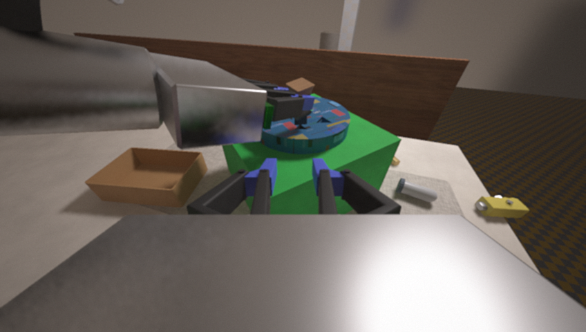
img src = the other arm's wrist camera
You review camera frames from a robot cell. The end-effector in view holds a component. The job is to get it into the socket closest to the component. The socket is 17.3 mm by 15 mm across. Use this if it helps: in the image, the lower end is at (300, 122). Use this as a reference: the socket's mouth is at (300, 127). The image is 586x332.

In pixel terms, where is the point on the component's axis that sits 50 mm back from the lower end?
(300, 86)

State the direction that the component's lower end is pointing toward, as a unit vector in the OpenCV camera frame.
[0.02, 0.66, 0.75]

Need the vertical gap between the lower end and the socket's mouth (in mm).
8.3 mm

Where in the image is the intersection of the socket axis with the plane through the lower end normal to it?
(300, 121)

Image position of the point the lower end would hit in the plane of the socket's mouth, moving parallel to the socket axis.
(300, 128)

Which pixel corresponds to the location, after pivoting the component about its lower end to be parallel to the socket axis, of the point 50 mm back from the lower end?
(301, 84)

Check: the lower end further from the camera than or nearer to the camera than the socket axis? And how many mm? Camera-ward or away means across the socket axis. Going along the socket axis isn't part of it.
Can't tell exactly from this view: probably between 6.0 mm nearer and 6.0 mm further. A closer look or another angle would help.

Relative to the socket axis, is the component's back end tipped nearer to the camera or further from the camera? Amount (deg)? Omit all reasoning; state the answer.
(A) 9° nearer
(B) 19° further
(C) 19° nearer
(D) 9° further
A

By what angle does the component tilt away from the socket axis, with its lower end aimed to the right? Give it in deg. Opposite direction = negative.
2

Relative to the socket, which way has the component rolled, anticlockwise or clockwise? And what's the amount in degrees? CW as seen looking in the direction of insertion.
Hard to tell from this view: probably between 1° clockwise and 37° anticlockwise. I'd look again from closer, or from another side.
